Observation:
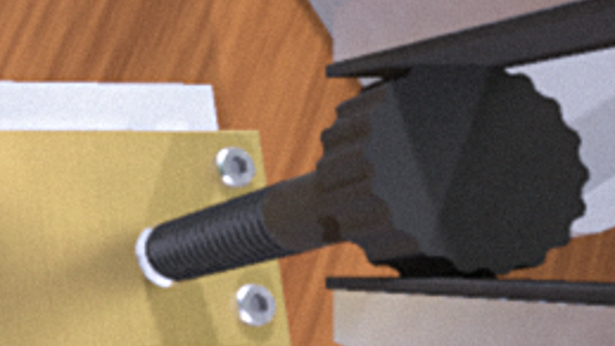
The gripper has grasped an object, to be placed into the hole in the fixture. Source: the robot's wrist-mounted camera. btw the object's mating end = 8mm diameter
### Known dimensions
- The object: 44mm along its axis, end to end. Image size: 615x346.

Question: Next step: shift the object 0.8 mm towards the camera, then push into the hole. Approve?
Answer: Not yet. That move goes the wrong way. Swing the object's back end 5.5° away from the camera, pivoting on its tip. Shift the object 0.8 mm away from the camera. Then slide it straight in.
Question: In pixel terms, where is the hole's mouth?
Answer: (166,254)
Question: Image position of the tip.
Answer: (173,252)
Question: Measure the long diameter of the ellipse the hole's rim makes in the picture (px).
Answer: 66
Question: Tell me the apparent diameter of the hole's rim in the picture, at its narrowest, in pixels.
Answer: 57
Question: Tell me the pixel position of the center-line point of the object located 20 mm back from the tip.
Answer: (281,220)
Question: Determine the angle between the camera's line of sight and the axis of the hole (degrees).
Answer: 37.6
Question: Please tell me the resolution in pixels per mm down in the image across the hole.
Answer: 7.8
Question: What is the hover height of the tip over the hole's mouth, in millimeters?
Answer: 2.5
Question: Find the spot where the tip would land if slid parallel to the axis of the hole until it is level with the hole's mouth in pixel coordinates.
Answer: (160,255)
